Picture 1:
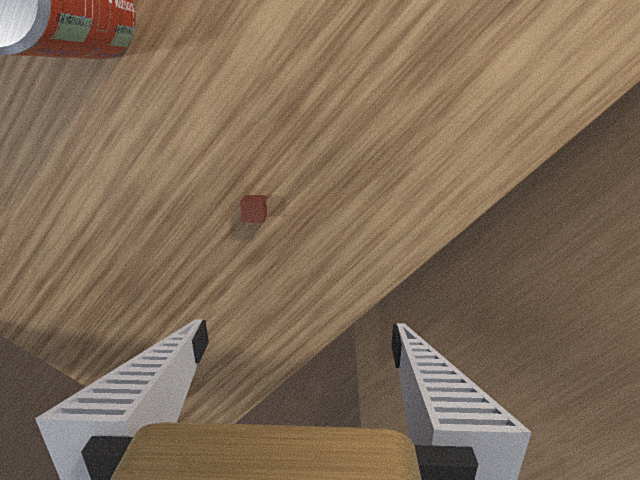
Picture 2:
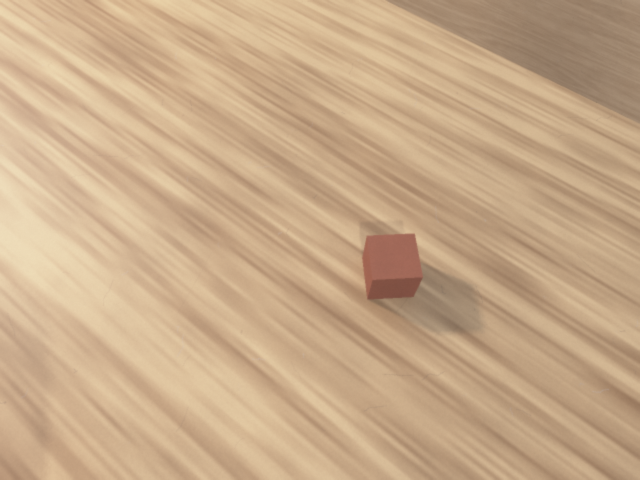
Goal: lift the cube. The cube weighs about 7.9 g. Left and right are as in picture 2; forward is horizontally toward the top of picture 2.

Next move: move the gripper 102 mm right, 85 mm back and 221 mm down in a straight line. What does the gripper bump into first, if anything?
The table
